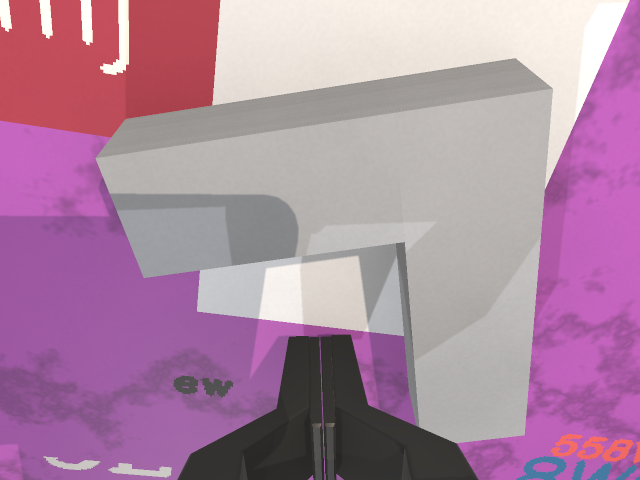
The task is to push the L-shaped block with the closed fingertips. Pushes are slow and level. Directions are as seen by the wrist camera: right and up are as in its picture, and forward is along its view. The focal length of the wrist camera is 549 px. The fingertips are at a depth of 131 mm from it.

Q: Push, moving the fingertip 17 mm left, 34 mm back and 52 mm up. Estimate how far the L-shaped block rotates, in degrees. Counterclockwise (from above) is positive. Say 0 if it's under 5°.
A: -23

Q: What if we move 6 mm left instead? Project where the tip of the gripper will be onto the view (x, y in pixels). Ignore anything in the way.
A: (297, 370)
